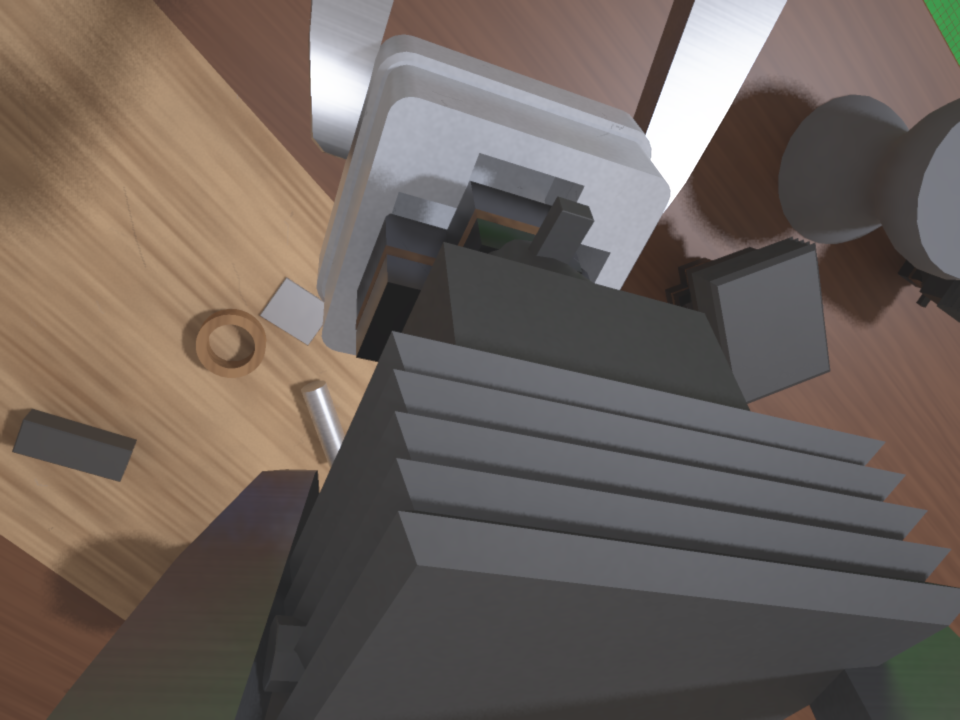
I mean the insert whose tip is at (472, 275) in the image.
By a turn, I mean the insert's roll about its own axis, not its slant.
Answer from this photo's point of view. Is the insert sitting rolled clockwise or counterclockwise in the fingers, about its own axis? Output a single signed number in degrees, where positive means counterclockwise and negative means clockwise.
-21
